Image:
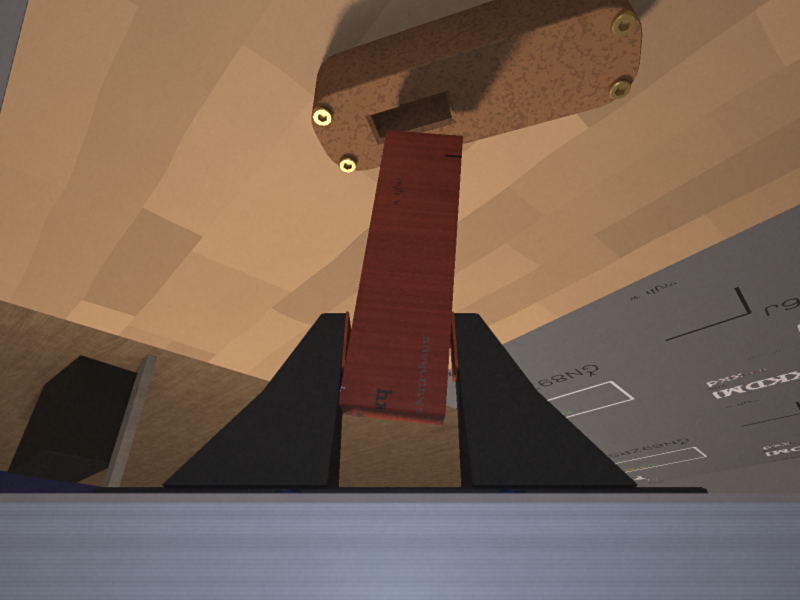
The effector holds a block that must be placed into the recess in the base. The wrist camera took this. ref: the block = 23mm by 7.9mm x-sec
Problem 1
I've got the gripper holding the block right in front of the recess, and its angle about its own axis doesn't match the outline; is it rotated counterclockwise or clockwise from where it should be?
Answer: It's rotated 18° clockwise from where it should be.

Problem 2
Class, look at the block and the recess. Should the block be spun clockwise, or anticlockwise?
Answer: anticlockwise

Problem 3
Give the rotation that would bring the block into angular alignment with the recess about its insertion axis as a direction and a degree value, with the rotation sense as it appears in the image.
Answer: anticlockwise 18 deg

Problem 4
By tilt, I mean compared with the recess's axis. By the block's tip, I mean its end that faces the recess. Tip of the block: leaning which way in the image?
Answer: Right

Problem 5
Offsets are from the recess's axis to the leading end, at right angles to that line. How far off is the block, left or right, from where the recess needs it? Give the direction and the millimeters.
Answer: 3.4 mm right

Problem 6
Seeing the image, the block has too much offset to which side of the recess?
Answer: The right

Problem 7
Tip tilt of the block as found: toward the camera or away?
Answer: As found, the tip is tilted 4° toward the camera.

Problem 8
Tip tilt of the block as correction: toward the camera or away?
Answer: As correction, the tip should be tilted 4° away from the camera.

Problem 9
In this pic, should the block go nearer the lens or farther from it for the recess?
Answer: Nearer

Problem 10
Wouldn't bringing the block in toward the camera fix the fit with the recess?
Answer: Yes
